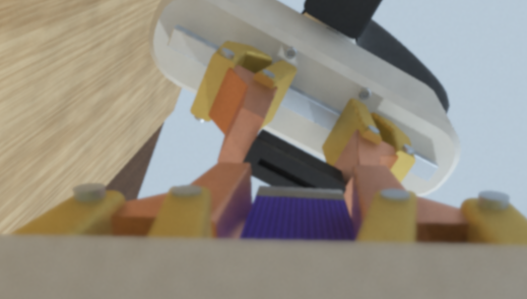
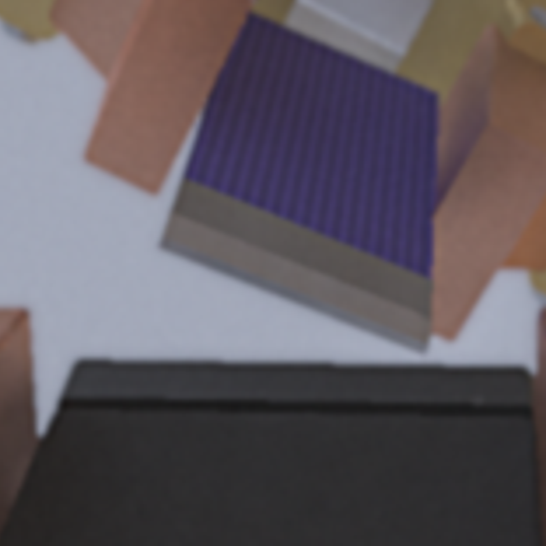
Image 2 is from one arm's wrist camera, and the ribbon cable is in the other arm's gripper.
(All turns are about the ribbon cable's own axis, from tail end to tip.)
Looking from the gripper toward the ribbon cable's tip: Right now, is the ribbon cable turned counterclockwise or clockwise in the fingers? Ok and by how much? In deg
Clockwise, 2.9 degrees
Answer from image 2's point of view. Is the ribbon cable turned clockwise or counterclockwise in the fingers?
Counterclockwise
